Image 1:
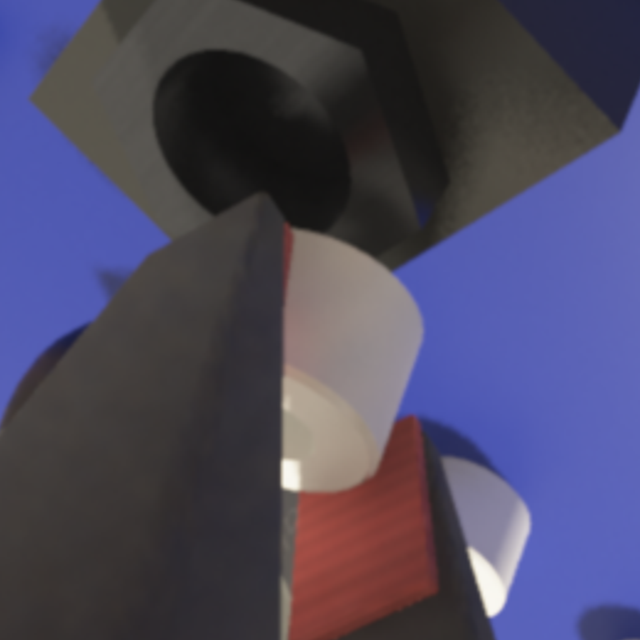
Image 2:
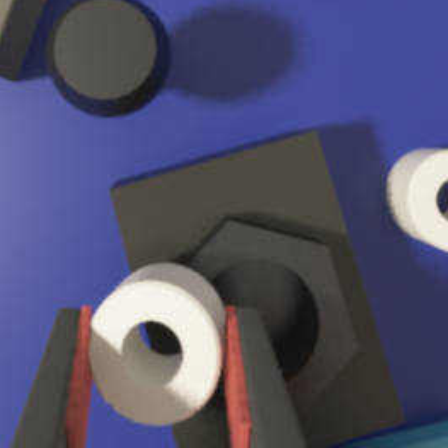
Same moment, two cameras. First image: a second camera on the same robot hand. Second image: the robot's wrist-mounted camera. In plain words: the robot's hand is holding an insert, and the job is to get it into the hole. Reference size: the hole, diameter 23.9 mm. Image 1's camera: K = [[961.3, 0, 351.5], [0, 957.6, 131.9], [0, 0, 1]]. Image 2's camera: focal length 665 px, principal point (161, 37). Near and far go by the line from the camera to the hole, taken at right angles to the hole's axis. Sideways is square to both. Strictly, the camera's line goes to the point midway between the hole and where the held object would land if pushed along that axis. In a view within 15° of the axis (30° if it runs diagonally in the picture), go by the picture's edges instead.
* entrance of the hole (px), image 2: (258, 322)

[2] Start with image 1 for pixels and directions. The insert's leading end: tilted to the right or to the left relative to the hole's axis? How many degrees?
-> 9° left

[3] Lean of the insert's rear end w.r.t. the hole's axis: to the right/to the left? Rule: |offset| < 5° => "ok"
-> right
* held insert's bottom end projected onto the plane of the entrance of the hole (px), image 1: (334, 284)
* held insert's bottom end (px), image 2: (166, 326)

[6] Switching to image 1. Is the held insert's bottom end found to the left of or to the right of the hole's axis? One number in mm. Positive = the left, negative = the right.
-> -16.1

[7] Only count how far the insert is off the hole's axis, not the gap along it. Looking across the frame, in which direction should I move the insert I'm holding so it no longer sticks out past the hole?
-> To the left.

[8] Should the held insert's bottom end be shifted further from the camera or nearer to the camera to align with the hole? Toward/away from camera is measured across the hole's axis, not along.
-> nearer

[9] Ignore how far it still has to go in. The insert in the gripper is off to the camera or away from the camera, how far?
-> Away from the camera, 7.8 mm.

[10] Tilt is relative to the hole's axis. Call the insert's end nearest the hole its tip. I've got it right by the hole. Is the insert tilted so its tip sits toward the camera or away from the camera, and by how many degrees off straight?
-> Tip toward the camera, 4°

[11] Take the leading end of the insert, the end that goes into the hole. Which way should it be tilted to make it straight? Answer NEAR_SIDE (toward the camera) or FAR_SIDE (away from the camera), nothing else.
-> FAR_SIDE
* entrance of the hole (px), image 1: (248, 151)
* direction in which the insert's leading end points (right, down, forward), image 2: [0.17, 0.13, 0.98]
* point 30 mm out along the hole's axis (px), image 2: (288, 379)
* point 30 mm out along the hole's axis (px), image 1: (60, 345)
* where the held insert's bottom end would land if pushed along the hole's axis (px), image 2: (166, 321)
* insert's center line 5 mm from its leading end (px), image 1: (302, 341)
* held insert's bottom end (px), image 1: (319, 304)
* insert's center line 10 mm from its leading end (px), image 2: (157, 343)

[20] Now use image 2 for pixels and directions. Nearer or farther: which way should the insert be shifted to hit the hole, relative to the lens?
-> Farther

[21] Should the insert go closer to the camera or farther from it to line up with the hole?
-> Farther

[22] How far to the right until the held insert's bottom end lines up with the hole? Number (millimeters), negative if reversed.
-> 17.2

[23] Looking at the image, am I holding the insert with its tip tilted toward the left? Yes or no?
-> No

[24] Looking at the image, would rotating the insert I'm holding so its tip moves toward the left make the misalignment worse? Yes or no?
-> No
